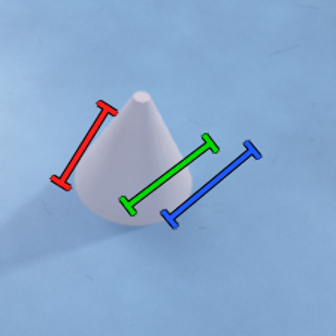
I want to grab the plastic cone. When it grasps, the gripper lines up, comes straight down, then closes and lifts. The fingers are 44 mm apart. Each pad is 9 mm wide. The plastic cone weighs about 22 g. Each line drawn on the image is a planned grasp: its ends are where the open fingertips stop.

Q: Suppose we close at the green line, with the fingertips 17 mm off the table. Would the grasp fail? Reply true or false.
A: true
